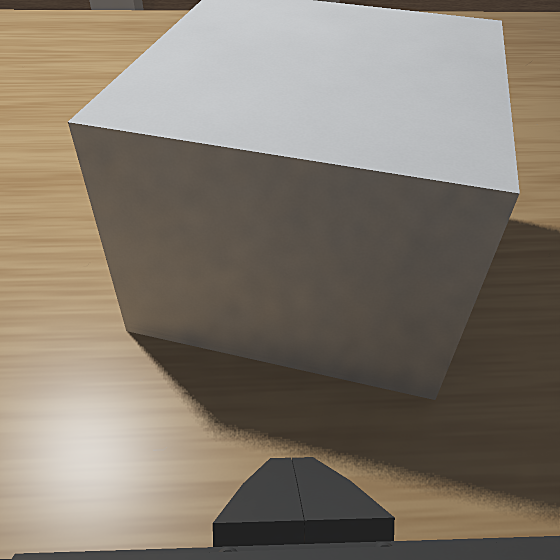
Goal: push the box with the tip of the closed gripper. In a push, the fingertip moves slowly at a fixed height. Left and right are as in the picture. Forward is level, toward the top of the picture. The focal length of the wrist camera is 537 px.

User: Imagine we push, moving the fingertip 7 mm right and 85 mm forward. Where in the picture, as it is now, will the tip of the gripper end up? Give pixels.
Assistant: [304, 285]

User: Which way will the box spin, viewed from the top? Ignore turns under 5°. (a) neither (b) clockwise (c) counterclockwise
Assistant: a
